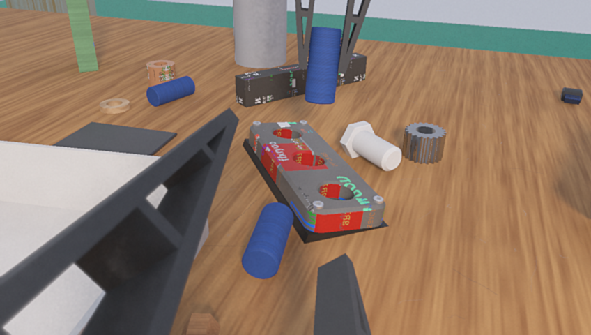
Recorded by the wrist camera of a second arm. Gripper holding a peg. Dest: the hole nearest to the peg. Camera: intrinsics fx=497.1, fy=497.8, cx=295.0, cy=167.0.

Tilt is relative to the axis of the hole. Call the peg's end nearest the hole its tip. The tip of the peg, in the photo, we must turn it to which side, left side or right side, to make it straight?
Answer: left
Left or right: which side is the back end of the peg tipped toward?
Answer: Left
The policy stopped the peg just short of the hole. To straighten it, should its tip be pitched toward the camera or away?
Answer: Its tip should be pitched away from the camera.
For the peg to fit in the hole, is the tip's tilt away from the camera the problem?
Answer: No
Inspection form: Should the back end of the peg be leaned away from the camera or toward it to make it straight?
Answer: The back end should be leaned 8° toward the camera.
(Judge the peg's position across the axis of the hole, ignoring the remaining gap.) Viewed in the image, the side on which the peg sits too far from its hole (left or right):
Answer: Right
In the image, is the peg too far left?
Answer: No
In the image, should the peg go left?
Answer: Yes
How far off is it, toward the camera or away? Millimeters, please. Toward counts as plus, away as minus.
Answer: +4 mm
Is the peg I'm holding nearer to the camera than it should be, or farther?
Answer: It's nearer than it should be.
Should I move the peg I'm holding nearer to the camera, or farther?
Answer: I should move it farther.
